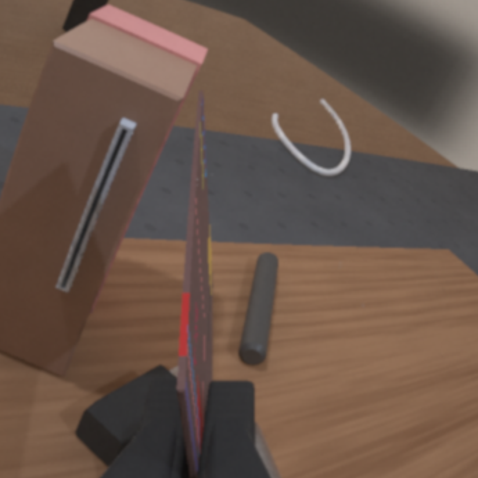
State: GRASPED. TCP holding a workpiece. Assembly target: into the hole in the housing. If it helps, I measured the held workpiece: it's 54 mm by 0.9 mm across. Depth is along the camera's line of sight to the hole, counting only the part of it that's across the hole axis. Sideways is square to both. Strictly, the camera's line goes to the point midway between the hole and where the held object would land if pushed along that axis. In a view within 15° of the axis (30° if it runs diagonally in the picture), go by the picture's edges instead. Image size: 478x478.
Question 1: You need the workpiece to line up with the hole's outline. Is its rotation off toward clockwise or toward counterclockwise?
It's off toward counterclockwise.

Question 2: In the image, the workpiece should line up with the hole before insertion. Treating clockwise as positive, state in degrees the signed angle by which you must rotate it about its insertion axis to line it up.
+26°

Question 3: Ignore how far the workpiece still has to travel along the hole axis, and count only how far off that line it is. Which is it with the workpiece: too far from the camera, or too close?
Too close to the camera, 25.4 mm.

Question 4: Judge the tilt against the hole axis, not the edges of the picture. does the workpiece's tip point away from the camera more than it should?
no

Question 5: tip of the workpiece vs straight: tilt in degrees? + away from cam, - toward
-5°

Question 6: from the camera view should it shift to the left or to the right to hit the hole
to the left

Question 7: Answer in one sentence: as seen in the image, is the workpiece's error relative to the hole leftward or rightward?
Its error is rightward.

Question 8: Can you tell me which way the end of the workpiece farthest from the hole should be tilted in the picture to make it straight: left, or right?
Left
